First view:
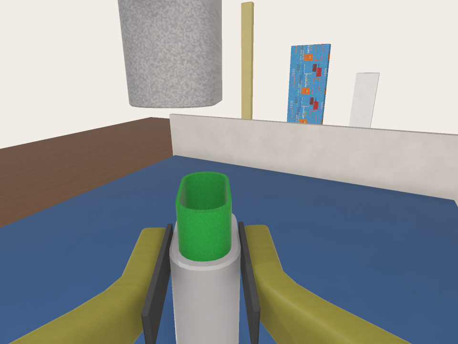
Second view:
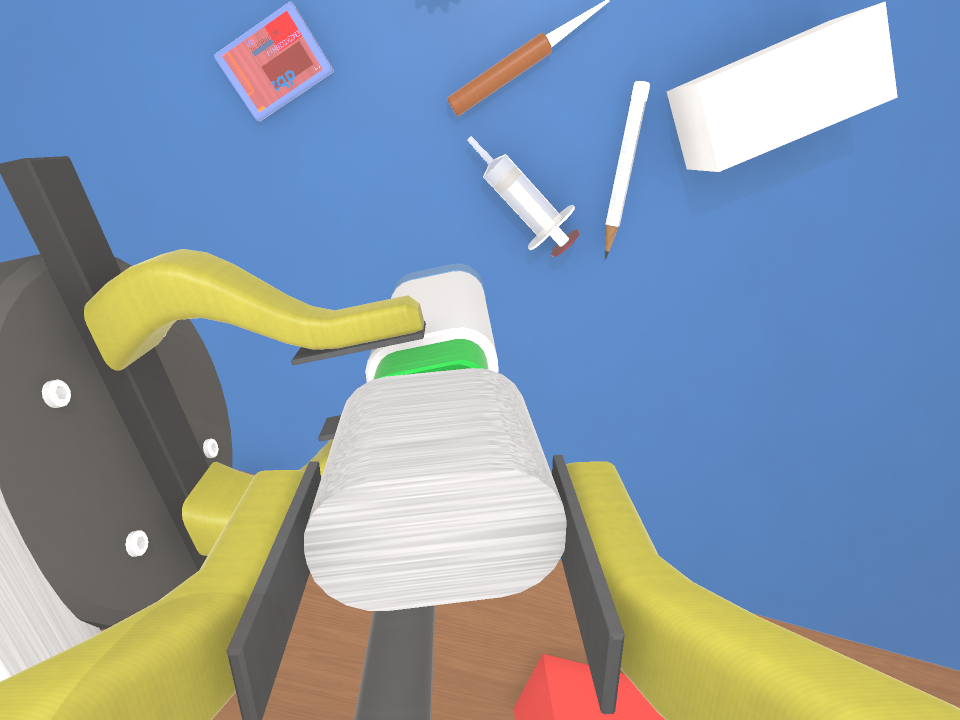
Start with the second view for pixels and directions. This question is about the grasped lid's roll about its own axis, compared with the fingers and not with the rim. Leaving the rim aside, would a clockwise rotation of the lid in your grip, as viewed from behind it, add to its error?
No
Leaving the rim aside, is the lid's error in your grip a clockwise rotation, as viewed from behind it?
No
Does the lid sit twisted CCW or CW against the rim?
It sits twisted 7° CW.
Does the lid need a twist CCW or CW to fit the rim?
It needs a 7° twist CCW.
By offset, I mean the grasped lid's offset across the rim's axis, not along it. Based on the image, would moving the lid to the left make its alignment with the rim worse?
No
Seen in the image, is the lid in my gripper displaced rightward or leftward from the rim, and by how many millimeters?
Rightward, 1.1 mm
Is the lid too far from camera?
No
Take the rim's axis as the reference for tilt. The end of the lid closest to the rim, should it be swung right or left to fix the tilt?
It should be swung right.
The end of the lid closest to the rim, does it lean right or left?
It leans left.
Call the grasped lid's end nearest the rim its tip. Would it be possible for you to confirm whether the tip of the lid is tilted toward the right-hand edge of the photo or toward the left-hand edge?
It is tilted toward the left-hand edge.
